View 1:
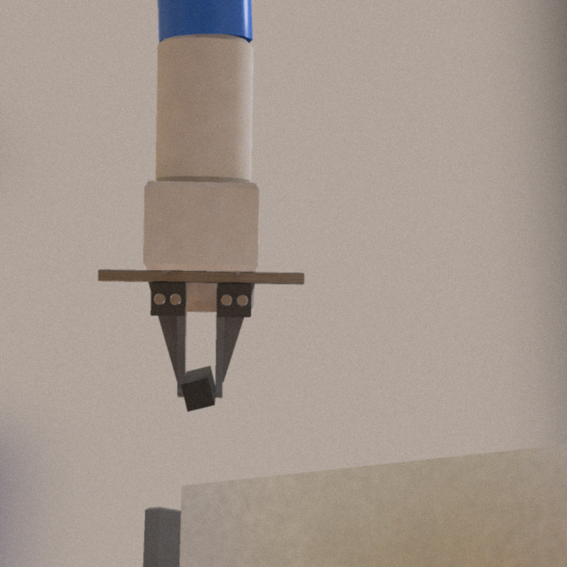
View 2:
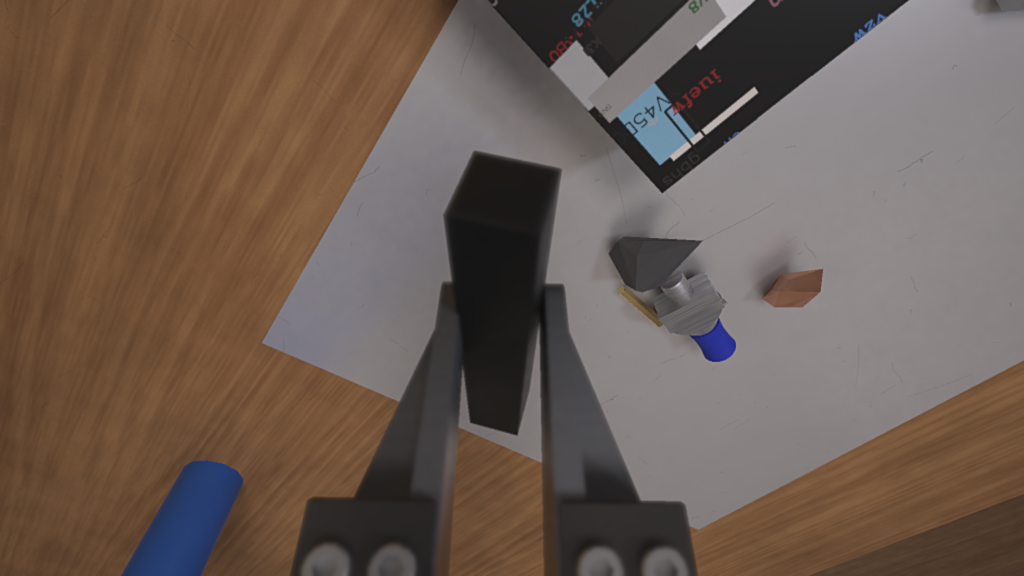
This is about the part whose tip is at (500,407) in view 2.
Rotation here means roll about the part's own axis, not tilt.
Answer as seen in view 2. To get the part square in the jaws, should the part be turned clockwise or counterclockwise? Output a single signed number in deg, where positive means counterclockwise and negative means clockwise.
14
